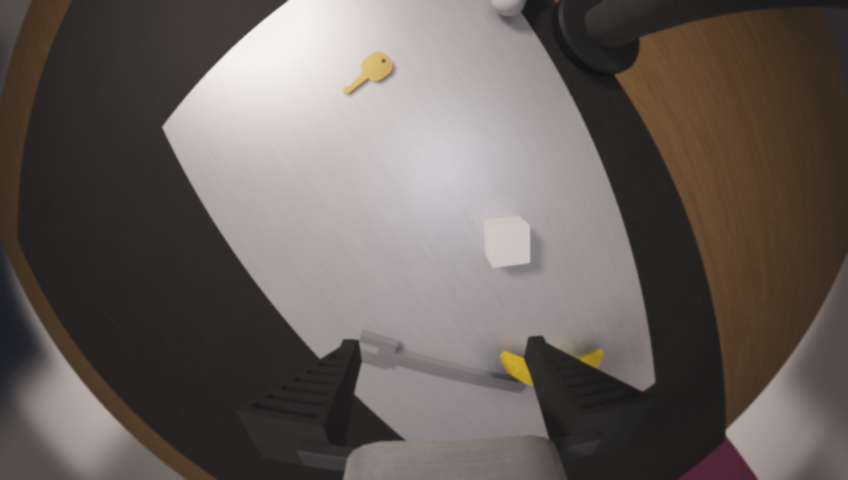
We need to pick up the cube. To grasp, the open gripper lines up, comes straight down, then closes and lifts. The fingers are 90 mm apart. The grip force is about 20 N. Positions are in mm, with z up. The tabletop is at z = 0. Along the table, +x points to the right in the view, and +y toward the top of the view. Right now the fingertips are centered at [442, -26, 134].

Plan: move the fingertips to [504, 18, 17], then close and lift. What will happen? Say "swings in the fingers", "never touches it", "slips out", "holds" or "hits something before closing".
holds

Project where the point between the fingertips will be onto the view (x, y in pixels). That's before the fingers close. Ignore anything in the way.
[510, 218]

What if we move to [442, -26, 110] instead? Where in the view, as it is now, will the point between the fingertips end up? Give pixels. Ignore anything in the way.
[442, 326]

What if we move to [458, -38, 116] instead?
[469, 348]
